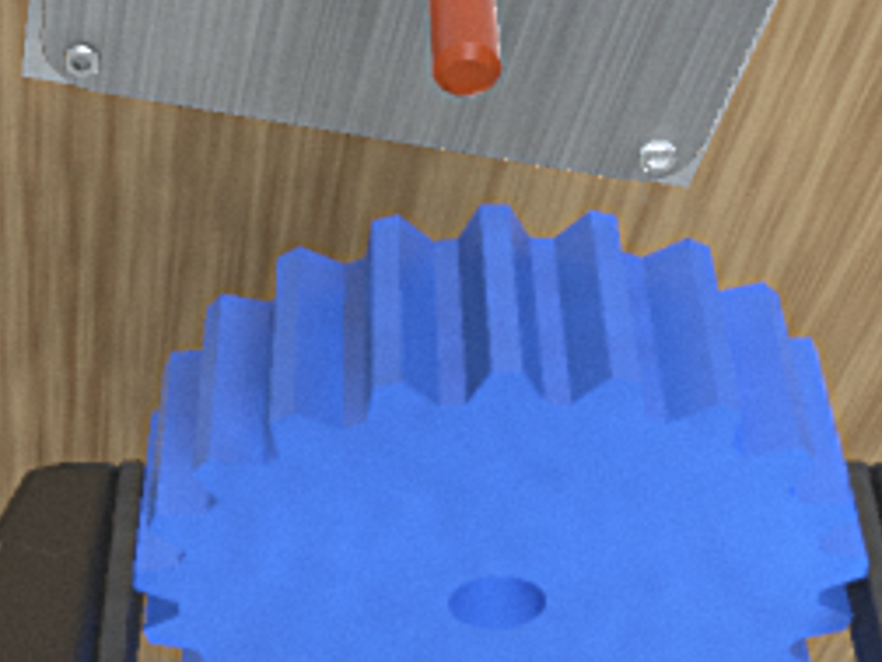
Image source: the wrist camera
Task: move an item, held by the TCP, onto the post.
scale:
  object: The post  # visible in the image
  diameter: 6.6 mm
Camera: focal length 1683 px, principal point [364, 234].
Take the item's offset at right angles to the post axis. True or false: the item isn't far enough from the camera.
True

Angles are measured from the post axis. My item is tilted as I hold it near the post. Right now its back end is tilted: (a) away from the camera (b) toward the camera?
a
